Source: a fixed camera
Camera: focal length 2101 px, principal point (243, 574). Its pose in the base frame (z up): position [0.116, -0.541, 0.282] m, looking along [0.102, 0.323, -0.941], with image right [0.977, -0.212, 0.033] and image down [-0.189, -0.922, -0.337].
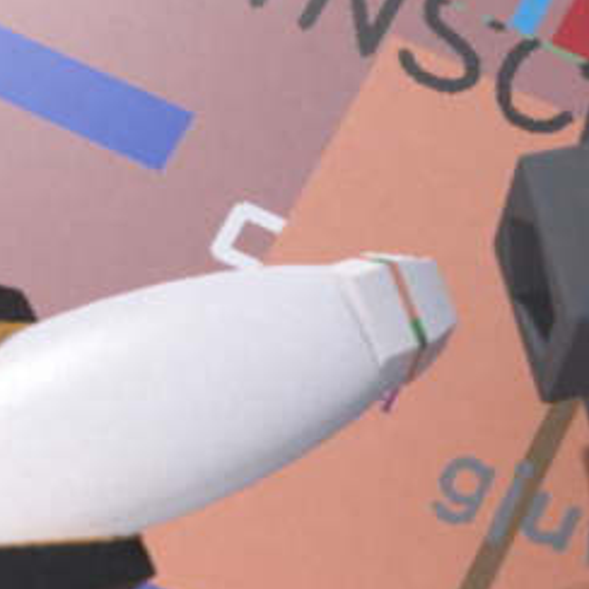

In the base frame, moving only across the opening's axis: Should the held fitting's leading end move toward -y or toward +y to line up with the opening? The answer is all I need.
-y
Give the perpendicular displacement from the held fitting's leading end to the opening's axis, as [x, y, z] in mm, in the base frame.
[0.0, -1.4, 2.4]
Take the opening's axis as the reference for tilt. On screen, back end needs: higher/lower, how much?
Higher, 8°
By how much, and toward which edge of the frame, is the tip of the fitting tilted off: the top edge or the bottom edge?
8° toward the top edge
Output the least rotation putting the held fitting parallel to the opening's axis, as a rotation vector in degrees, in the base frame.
[0, -7, -12]
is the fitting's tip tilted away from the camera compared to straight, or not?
yes
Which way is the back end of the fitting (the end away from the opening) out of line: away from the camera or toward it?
Toward it
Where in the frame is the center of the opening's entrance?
(530, 283)
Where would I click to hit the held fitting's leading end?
(431, 300)
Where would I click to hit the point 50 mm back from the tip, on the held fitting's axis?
(70, 433)
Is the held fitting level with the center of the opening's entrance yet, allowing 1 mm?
no
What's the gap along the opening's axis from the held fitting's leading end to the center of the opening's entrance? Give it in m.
0.0123 m
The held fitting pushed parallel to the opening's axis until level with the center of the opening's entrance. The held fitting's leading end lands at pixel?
(524, 281)
